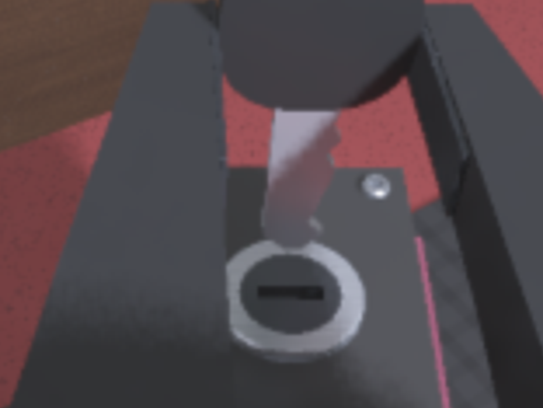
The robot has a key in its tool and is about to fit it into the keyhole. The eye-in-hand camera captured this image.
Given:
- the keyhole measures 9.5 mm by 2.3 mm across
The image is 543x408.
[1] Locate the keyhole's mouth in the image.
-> (290, 292)
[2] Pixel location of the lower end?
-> (292, 243)
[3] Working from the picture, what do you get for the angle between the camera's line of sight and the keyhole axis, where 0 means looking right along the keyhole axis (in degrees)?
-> 39°
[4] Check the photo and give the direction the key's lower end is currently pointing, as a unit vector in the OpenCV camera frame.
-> [0.00, 0.81, 0.59]
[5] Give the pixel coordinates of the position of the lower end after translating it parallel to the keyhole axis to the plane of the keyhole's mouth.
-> (287, 276)
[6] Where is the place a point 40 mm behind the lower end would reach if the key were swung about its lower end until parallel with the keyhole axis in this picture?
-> (321, 15)
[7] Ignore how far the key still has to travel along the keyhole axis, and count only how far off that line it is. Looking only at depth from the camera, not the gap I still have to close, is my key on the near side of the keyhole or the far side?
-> It's on the far side.
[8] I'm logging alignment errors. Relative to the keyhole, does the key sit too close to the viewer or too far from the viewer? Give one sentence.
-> It sits too far from the viewer.
